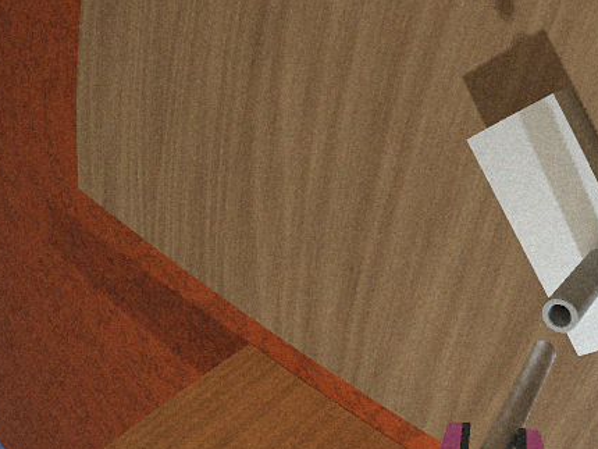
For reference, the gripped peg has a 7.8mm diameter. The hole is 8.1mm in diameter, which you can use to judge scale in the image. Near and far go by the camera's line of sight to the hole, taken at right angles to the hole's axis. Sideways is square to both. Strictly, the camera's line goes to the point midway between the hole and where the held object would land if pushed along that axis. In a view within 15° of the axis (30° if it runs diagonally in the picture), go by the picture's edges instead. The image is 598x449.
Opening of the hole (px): [559, 315]
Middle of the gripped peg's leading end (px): [544, 351]
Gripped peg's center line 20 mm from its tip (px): [526, 388]
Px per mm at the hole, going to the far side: 2.5
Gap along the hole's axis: 16 mm
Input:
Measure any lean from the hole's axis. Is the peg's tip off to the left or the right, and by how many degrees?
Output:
The left, 7°
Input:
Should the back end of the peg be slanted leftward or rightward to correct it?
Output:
It should be slanted leftward.
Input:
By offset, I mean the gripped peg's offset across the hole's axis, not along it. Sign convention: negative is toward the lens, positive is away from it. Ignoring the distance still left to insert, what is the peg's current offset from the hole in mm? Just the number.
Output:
3
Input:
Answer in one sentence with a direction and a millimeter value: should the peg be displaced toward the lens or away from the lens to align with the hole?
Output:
It should be displaced 3 mm toward the lens.
